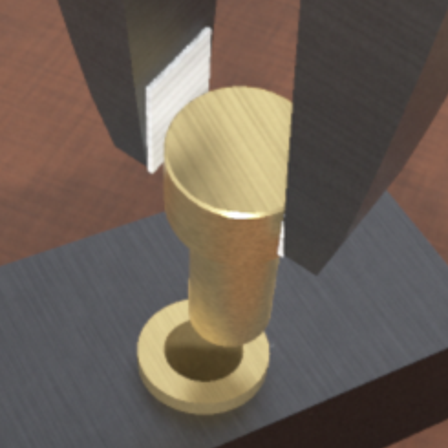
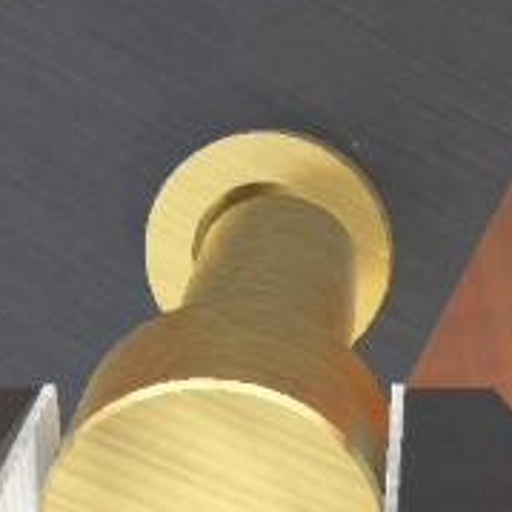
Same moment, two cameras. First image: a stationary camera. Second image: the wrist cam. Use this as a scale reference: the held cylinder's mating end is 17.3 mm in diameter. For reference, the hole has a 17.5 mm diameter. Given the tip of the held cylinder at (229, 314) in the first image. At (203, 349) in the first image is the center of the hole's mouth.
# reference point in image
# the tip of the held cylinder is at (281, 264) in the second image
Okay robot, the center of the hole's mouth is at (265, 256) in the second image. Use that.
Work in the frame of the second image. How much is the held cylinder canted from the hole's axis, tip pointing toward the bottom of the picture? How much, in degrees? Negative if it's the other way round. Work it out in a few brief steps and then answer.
Tip at (281, 264)
50 mm back along its center line: (228, 481)
If it were straight, that would be at (162, 383)
The difference has a component of 99.6 px toward the bottom of the picture
At about 11.99 px/mm, that's 99.6 / 11.99 = 8.3 mm
Its tail end leans asin(8.3 / 50) = 10° that way, so its tip points toward the top of the picture
So: -10
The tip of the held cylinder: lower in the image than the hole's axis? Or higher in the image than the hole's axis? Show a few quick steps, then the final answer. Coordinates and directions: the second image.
Tip at (281, 264), hole at (265, 256)
Gap along the axis ≈ 14.1 mm
Pushed straight in, it lands at (304, 241)
Its miss has a component of 15.3 px toward the top of the picture
Scale that way ≈ 8.51 px/mm
Offset = 15.3 / 8.51 = 1.8 mm
So: Higher
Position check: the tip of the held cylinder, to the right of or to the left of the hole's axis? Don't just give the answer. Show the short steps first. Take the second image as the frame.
Tip at (281, 264), hole at (265, 256)
Gap along the axis ≈ 14.1 mm
Pushed straight in, it lands at (304, 241)
Its miss has a component of 38.5 px to the right
Scale that way ≈ 8.52 px/mm
Offset = 38.5 / 8.52 = 4.5 mm
So: Right
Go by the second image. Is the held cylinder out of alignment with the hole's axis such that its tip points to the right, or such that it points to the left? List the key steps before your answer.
Tip at (281, 264)
50 mm back along its center line: (228, 481)
If it were straight, that would be at (162, 383)
The difference has a component of 59.5 px to the right
At about 12.25 px/mm, that's 59.5 / 12.25 = 4.9 mm
Its tail end leans asin(4.9 / 50) = 6° that way, so its tip points to the left
So: Left
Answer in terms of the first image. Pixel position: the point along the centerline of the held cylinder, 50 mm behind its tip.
(240, 181)
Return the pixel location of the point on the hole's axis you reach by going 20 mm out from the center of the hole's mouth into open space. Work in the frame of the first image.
(207, 291)
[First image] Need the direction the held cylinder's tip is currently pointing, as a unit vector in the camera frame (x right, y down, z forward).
[-0.12, 0.46, 0.88]
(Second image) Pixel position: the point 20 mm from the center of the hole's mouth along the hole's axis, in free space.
(228, 291)
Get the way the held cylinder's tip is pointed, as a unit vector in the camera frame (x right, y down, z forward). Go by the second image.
[0.00, -0.38, 0.92]
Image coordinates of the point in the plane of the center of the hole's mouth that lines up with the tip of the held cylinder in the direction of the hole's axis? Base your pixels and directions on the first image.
(225, 354)
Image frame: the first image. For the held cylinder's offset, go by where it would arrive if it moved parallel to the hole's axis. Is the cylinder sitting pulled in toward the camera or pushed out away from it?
Pulled in toward the camera, 0.8 mm.
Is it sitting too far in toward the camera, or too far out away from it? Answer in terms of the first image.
Too far in toward the camera
